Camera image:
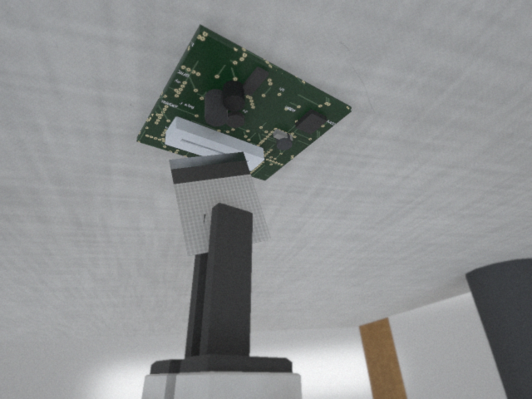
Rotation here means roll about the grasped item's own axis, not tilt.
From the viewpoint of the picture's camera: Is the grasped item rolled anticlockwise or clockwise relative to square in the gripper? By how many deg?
22° anticlockwise
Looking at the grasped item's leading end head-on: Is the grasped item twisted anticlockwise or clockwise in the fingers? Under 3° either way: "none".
clockwise
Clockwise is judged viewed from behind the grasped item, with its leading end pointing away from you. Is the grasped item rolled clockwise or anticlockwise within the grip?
anticlockwise
